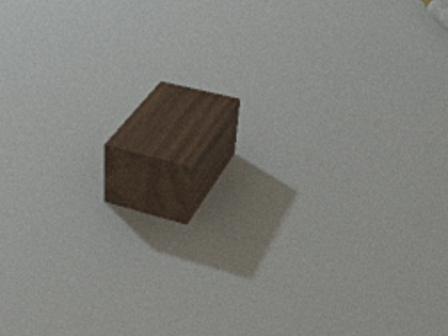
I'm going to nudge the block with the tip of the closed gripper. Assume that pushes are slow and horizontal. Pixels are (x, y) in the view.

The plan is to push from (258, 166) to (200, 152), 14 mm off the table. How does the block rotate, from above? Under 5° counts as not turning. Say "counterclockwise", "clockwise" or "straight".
counterclockwise
